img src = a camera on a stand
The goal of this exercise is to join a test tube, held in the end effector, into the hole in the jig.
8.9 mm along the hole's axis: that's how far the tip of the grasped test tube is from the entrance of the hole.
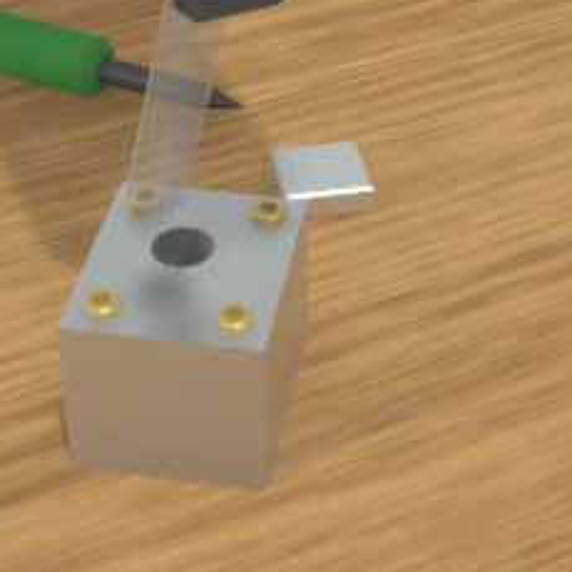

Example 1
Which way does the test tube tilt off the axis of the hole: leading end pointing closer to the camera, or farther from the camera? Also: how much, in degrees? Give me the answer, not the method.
7 deg farther
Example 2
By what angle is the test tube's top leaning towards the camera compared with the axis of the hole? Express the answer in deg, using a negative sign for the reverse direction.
7
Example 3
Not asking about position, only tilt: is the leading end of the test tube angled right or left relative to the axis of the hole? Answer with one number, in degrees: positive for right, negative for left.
-12
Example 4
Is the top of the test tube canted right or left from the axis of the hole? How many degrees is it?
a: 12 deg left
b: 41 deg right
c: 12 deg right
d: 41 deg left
c
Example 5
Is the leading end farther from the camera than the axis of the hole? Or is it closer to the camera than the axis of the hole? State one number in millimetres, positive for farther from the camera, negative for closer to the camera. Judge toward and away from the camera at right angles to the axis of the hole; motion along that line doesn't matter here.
2.0
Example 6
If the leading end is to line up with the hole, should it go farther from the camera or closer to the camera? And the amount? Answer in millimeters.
2.0 mm closer
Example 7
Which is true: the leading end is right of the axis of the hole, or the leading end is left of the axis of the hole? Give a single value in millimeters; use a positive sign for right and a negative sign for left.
-3.8
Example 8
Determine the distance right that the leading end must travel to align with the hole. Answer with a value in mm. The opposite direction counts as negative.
3.8
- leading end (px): [155, 195]
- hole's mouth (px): [182, 247]
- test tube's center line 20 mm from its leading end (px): [176, 97]
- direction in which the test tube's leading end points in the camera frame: [-0.21, 0.76, 0.61]
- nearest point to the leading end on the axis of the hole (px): [180, 201]
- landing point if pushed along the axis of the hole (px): [158, 240]
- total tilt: 14 deg
